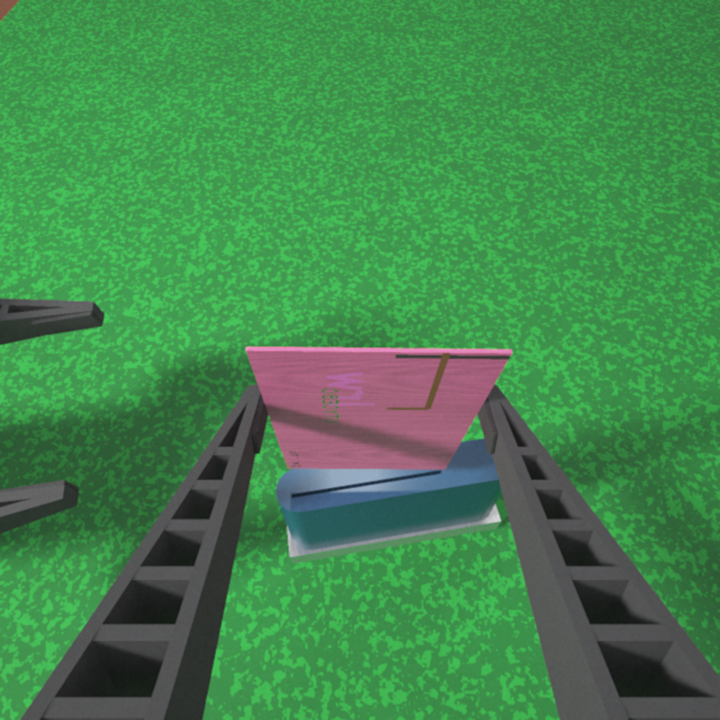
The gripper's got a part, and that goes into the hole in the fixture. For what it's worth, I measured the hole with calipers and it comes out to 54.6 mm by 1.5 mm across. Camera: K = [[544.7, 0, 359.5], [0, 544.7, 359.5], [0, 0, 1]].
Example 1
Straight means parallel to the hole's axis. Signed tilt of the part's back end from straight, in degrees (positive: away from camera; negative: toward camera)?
-8°
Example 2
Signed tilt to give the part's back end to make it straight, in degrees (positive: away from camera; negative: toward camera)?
+8°
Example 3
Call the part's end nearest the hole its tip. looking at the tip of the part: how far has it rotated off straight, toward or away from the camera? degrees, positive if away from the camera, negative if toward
+8°
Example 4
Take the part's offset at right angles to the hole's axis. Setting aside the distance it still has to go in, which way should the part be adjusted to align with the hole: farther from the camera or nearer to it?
Nearer
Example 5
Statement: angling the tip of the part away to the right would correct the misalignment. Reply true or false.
true
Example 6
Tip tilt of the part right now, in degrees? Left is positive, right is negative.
+2°
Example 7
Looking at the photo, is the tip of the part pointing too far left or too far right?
It's pointing too far left.
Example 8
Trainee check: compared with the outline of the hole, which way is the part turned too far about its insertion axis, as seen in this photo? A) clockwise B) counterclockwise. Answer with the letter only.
A
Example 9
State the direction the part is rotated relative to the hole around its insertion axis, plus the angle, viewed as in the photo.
clockwise, 9°
